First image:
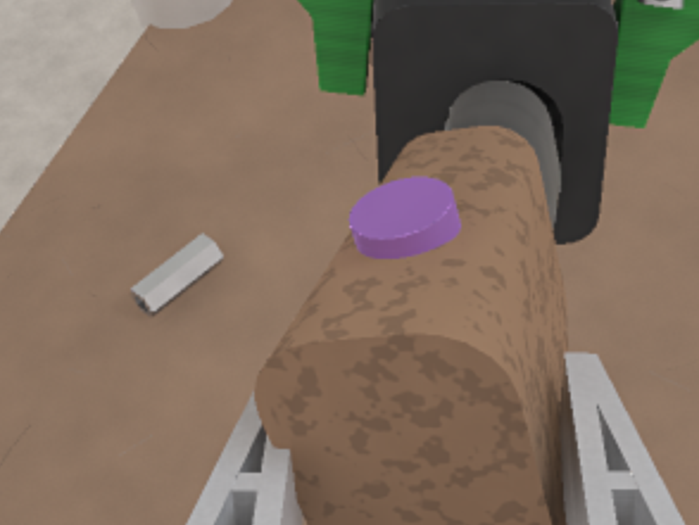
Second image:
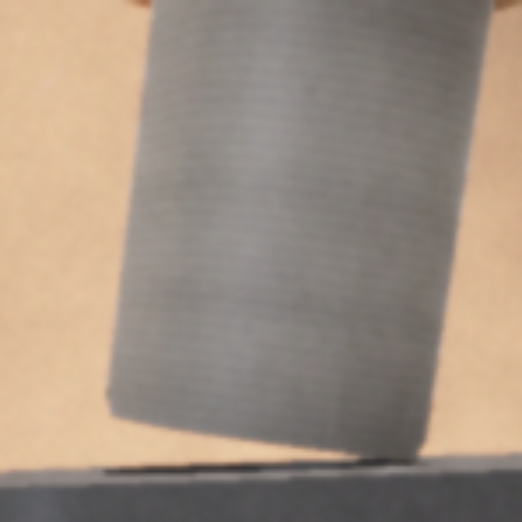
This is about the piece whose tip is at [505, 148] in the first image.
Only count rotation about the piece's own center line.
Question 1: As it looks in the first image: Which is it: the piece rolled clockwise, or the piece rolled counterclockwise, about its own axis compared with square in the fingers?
Counterclockwise
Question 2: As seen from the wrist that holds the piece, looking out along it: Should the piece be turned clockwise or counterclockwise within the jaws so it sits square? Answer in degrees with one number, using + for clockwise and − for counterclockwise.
13
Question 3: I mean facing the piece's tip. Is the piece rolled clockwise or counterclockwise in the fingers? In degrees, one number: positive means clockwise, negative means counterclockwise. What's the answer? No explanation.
13
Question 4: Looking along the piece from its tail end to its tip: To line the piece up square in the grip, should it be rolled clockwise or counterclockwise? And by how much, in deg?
13 degrees clockwise
